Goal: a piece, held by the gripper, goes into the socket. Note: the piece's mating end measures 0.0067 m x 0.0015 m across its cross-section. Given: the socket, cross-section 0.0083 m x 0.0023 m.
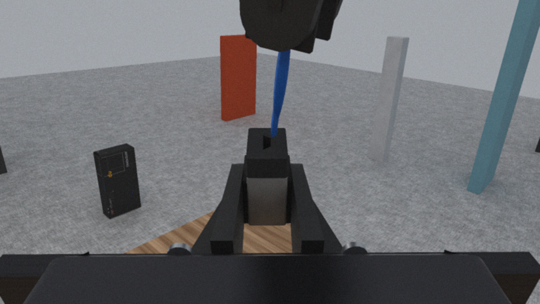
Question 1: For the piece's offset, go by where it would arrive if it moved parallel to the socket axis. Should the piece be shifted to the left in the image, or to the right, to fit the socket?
It should be shifted to the left.

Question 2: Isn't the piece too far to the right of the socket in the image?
Yes

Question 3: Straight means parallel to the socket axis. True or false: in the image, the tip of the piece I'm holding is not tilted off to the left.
False
